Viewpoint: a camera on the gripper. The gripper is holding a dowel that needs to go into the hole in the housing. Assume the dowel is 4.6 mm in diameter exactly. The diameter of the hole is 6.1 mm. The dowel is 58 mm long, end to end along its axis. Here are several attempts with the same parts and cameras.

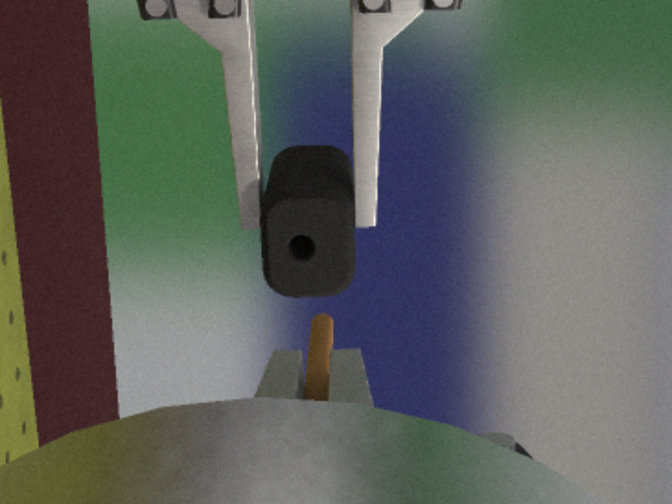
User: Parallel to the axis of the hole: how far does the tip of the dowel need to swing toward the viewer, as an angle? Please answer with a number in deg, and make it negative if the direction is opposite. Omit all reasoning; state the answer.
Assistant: 10
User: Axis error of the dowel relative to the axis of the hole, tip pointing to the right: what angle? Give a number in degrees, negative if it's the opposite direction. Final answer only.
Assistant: 1
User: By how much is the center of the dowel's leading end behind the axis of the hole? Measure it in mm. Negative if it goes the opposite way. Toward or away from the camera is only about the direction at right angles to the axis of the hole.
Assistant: 6.2
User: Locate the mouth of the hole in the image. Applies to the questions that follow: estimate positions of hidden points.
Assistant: (301, 247)
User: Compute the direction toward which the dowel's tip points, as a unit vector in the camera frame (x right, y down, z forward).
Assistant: [0.03, -0.24, 0.97]
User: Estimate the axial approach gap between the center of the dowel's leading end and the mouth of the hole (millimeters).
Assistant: 28.6 mm

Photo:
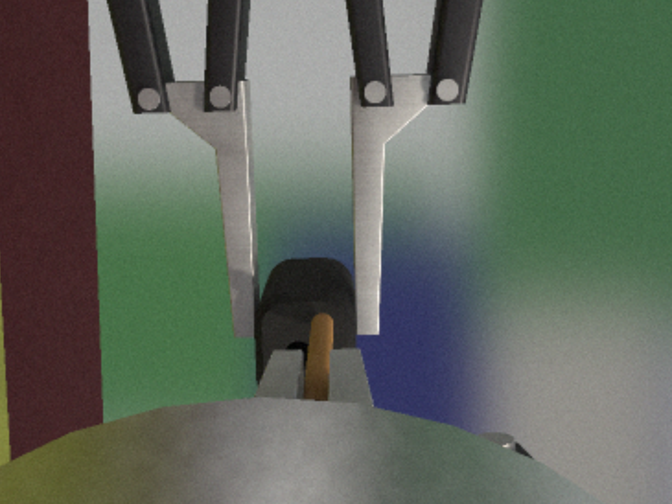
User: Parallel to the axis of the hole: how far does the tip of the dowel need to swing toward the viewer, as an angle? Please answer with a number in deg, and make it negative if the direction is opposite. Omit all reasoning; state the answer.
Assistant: 0
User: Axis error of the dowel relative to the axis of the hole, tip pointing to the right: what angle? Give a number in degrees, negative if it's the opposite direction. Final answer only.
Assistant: 0
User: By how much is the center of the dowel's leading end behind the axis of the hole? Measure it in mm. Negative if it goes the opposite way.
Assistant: -8.6
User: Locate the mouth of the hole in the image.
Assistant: (298, 355)
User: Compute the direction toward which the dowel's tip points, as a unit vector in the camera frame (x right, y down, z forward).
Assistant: [0.03, -0.24, 0.97]
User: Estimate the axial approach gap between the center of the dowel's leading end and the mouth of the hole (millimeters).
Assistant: 3.6 mm

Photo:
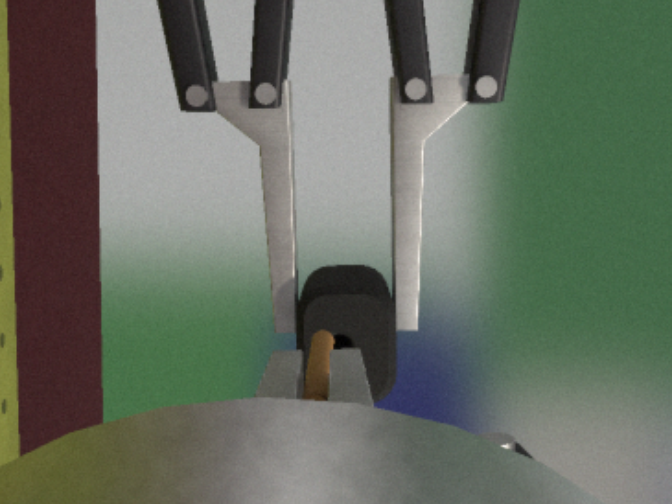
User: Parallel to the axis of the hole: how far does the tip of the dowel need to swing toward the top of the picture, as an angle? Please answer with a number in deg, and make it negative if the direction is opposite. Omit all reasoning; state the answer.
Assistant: 0
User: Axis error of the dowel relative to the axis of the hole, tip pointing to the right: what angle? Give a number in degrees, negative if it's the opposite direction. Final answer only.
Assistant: 0
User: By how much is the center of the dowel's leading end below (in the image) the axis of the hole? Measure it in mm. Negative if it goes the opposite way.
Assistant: -2.9
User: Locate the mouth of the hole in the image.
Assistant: (339, 348)
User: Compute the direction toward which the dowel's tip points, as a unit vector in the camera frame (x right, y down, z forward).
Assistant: [0.03, -0.16, 0.99]
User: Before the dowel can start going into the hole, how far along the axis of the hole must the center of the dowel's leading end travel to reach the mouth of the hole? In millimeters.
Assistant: Can't tell exactly from nearly end-on: about 0 to 21 mm. A look from the side would settle it.

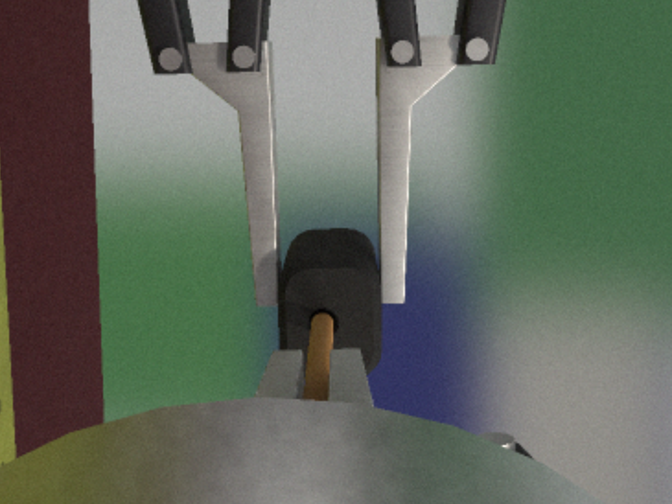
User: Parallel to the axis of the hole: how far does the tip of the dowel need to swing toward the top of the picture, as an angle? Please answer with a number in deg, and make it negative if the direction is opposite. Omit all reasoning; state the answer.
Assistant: 0
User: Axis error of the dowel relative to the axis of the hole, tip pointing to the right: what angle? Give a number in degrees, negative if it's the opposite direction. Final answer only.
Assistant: 0
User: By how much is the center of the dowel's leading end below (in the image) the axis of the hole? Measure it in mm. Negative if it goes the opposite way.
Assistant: 0.0
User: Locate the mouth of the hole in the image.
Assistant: (322, 323)
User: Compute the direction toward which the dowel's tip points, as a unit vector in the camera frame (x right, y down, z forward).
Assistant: [0.03, -0.24, 0.97]
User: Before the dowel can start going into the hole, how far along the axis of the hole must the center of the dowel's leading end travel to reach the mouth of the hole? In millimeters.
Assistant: Can't tell exactly from nearly end-on: about 0 to 14 mm. A look from the side would settle it.

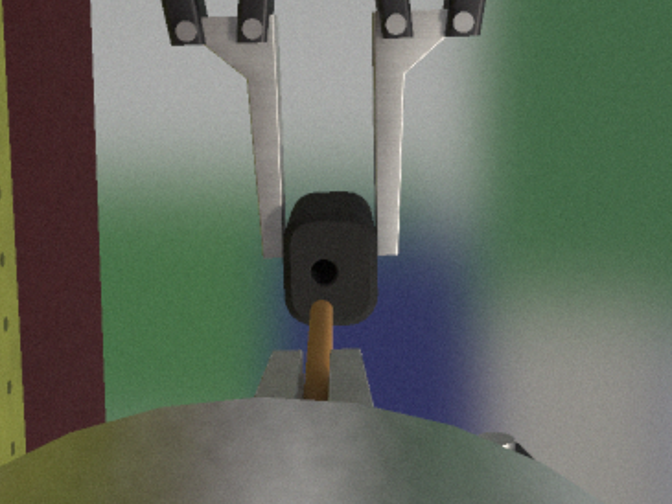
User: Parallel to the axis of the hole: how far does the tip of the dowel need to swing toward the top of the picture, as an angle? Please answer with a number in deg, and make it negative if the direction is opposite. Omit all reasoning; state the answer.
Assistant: -4
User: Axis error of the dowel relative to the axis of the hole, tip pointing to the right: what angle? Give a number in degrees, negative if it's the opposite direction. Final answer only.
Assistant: 0
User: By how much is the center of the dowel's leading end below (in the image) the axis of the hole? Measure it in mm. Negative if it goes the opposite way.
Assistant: 3.2
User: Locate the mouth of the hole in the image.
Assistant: (323, 272)
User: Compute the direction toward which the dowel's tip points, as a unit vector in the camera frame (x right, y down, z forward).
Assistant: [0.03, -0.30, 0.95]
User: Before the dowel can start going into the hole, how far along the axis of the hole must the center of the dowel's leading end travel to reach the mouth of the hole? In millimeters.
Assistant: Can't tell exactly from nearly end-on: about 14 to 39 mm. A look from the side would settle it.

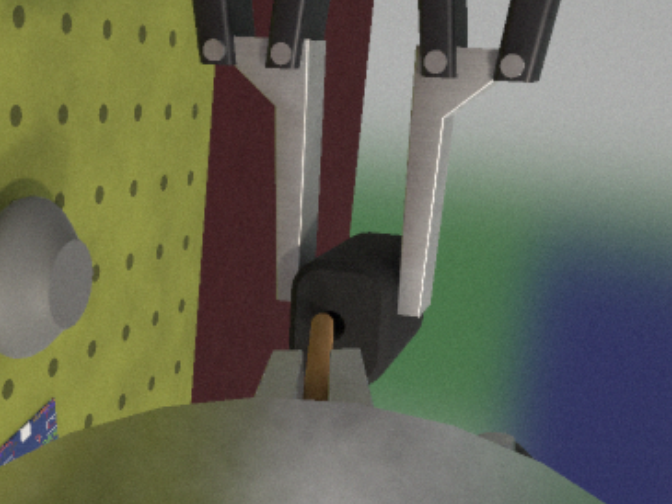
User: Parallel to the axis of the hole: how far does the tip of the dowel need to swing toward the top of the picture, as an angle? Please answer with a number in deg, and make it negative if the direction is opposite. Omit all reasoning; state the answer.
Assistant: 0
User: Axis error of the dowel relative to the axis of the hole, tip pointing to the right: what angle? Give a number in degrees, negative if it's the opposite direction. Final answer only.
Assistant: -15
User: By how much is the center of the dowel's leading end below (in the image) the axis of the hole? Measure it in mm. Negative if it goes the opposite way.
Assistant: -0.4
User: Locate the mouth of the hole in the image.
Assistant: (329, 325)
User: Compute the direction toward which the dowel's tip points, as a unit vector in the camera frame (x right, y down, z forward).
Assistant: [0.03, -0.24, 0.97]
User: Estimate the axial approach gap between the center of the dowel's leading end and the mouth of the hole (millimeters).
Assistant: 0.7 mm
